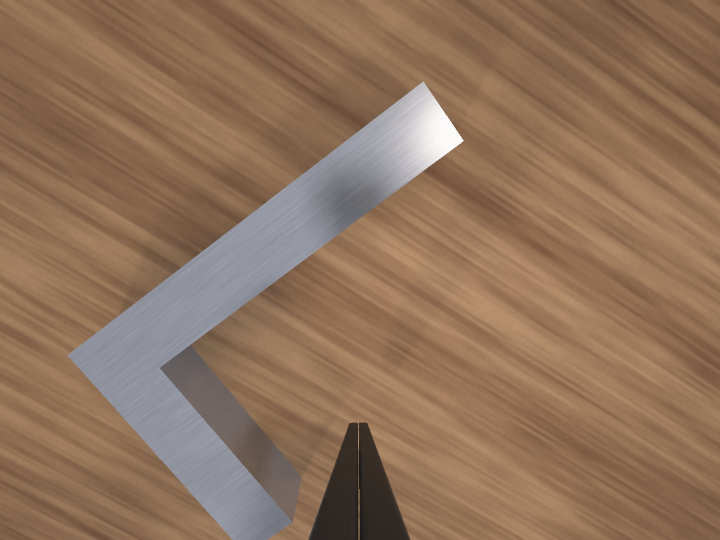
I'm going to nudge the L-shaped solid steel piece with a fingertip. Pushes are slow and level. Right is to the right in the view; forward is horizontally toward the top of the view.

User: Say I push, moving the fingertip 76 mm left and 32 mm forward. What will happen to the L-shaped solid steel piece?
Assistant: It slides, and turns clockwise by about 25° (seen from above).
